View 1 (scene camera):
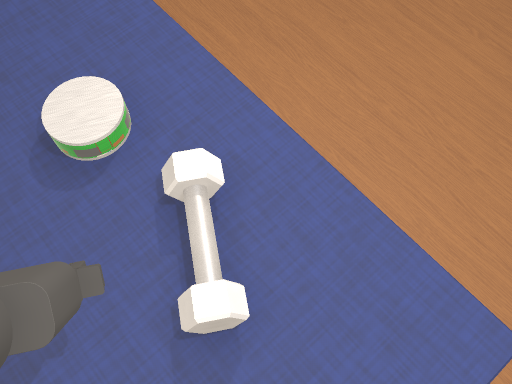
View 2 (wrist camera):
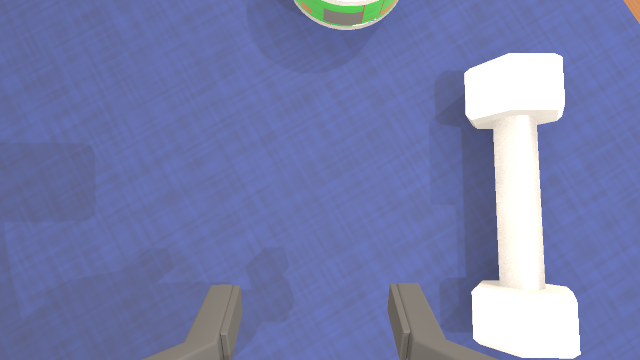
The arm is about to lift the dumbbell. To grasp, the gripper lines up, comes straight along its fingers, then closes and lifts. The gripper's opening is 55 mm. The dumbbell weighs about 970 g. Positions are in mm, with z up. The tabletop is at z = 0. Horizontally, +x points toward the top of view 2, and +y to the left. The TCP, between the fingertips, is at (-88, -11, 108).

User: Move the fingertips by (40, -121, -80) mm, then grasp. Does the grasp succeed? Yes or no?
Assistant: Yes

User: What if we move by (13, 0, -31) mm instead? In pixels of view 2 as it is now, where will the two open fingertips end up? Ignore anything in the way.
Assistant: (254, 255) and (375, 254)

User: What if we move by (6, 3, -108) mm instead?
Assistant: (269, 255) and (353, 255)
